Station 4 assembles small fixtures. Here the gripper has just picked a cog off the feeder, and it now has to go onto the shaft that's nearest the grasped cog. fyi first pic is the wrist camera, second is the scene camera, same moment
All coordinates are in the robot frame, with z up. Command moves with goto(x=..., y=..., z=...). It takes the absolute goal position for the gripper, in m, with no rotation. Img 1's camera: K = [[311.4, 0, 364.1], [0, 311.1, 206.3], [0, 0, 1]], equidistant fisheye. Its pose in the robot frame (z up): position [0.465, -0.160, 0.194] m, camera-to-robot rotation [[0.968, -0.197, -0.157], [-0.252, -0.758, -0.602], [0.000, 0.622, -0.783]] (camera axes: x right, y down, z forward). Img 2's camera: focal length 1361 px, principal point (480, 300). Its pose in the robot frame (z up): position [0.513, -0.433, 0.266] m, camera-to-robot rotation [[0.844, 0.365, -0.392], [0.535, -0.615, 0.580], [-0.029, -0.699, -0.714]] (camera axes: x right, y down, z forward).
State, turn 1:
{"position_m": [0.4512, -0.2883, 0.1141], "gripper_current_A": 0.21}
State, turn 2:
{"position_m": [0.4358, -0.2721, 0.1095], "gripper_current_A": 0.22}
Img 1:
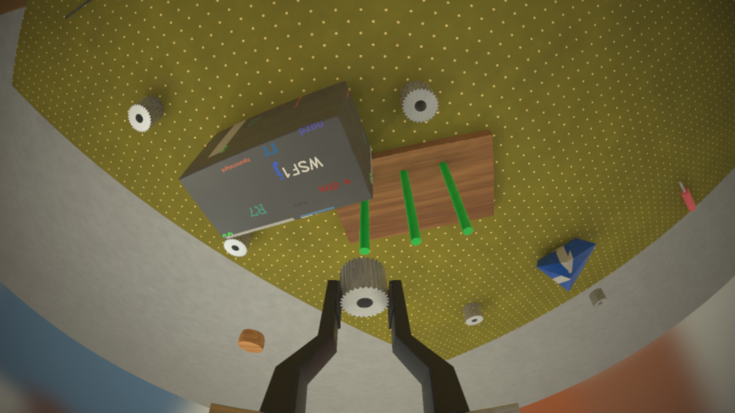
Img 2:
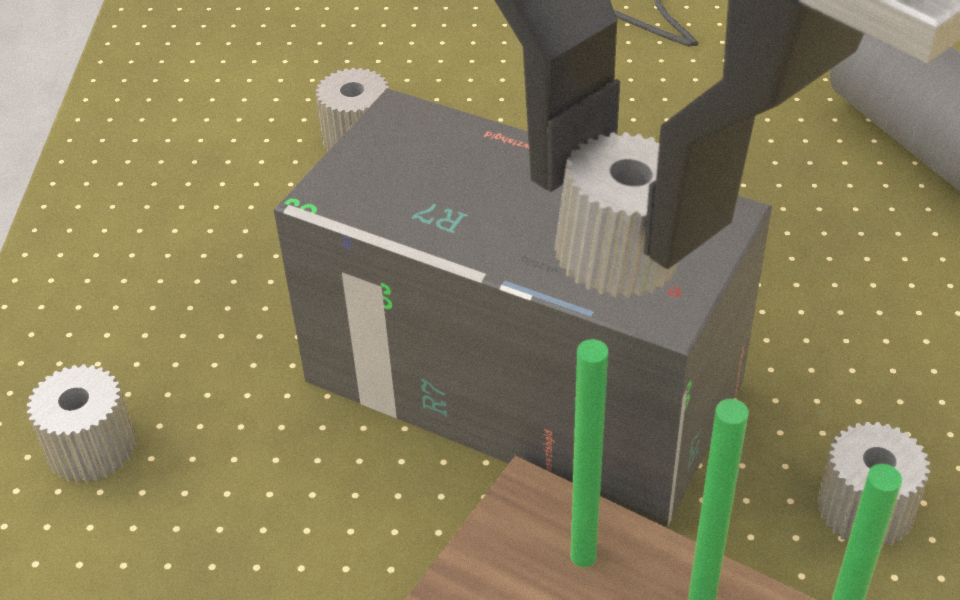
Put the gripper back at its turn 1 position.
goto(x=0.4512, y=-0.2883, z=0.1141)
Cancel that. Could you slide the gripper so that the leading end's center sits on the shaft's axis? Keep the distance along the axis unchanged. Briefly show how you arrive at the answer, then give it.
Now at [0.4358, -0.2721, 0.1095]
Move by [-0.0007, -0.0061, 0.0000]
x: 0.4358 - 0.0007 = 0.4351
y: -0.2721 - 0.0061 = -0.2782
z: 0.1095 + 0.0000 = 0.1095
Answer: goto(x=0.4351, y=-0.2782, z=0.1095)
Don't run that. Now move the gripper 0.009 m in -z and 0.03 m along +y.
goto(x=0.4358, y=-0.2421, z=0.1005)
